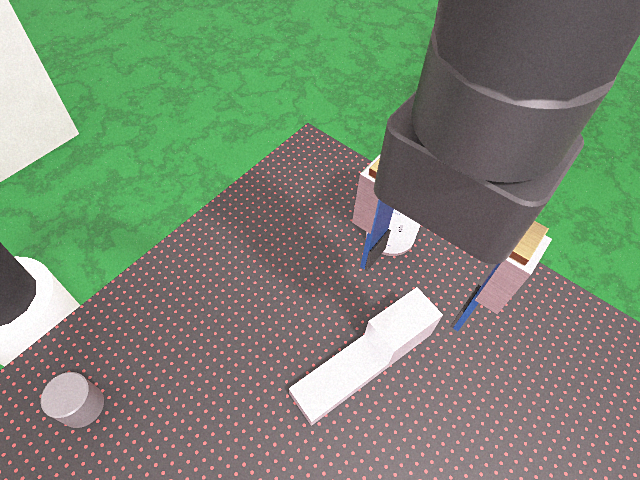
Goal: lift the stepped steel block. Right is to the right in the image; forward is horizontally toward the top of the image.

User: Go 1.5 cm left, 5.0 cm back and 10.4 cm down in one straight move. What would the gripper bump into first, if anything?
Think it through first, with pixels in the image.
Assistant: Path of the gripper's tip: [416, 285] to [377, 402]
Height above the table: 14.2 cm to 3.8 cm
Nothing is in the way.
Answer: Nothing
